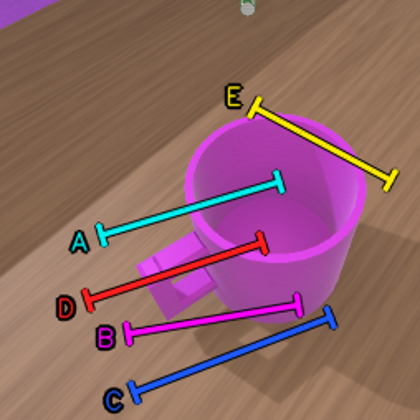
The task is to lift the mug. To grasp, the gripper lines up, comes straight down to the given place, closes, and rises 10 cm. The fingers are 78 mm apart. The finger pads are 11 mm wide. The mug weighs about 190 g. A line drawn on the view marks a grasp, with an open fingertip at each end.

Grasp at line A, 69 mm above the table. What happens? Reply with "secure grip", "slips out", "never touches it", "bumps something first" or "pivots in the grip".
secure grip
